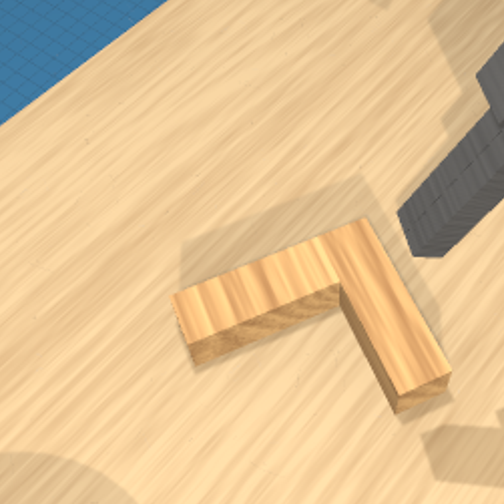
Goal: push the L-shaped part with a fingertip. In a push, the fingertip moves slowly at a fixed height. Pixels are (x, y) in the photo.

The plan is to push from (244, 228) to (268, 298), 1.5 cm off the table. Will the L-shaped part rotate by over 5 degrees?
Yes.
